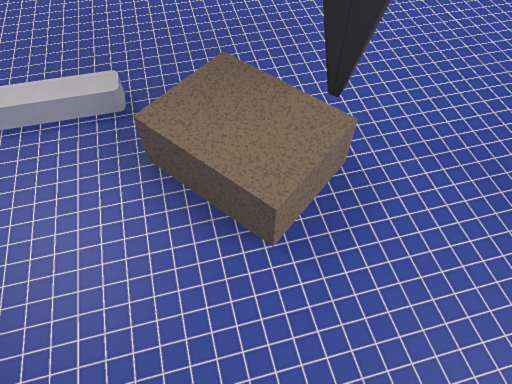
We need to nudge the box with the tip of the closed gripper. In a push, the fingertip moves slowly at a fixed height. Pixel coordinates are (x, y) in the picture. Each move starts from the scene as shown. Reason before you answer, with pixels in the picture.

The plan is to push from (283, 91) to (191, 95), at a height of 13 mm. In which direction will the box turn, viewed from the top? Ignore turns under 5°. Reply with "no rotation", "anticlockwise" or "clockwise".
Center of mass: (245, 140)
Looking along the push, its line passes 43 mm right of the center of mass.
Pushing on the right turns it counterclockwise.
Answer: anticlockwise

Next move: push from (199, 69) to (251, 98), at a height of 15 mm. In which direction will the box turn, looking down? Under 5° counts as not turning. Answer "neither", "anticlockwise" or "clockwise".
Center of mass: (245, 140)
Looking along the push, its line passes 29 mm left of the center of mass.
Pushing on the left turns it clockwise.
Answer: clockwise

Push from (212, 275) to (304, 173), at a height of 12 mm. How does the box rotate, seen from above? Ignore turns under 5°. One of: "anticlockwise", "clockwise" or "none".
Center of mass: (245, 140)
Looking along the push, its line passes 36 mm right of the center of mass.
Pushing on the right turns it counterclockwise.
Answer: anticlockwise

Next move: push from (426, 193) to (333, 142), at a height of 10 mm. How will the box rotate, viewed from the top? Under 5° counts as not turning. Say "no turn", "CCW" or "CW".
Center of mass: (245, 140)
Looking along the push, its line passes 34 mm right of the center of mass.
Pushing on the right turns it counterclockwise.
Answer: CCW

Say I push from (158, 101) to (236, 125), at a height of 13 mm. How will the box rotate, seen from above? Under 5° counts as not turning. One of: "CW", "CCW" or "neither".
Center of mass: (245, 140)
Looking along the push, its line passes 12 mm left of the center of mass.
Pushing on the left turns it clockwise.
Answer: CW
